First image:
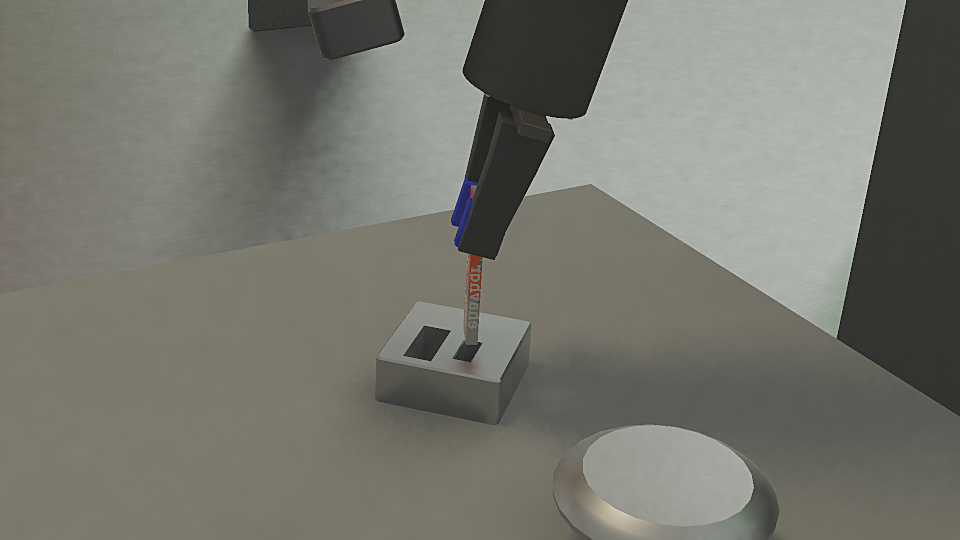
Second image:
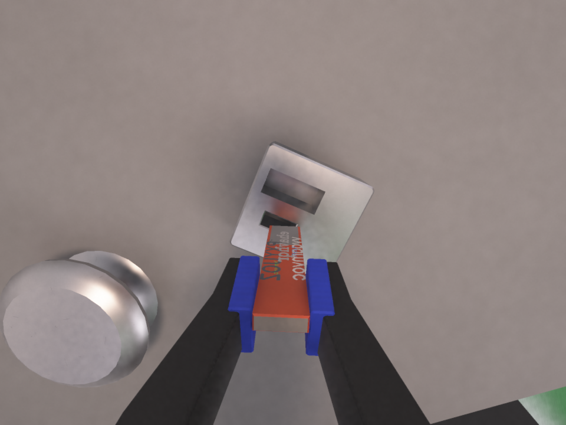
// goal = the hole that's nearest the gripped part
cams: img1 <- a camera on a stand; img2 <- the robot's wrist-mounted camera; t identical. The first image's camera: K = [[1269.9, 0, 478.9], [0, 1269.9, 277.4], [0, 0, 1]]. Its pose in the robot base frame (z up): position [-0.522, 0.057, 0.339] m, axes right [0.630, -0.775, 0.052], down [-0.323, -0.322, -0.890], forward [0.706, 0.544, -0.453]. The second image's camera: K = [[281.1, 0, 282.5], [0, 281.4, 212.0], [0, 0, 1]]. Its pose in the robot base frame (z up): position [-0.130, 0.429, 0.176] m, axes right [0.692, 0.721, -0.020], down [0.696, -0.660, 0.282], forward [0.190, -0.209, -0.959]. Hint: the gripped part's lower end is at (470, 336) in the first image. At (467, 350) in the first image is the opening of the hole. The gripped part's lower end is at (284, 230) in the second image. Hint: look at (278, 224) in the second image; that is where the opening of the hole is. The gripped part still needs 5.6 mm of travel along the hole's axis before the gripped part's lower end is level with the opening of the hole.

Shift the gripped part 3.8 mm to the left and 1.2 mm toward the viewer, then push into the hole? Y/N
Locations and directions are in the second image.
No. Roll the gripped part 21.1 deg clockwise, as seen from its back end. Then make that move, and push it straight in.
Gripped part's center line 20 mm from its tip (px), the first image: (472, 300)
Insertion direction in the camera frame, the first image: [-0.05, 0.89, 0.45]
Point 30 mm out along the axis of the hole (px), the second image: (275, 245)
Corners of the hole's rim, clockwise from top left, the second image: (265, 211), (296, 224), (290, 237), (259, 224)
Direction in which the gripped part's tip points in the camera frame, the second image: [0.02, -0.28, 0.96]
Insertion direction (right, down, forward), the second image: [0.02, -0.28, 0.96]
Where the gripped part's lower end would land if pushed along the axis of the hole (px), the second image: (284, 227)
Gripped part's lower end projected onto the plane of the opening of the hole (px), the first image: (469, 346)
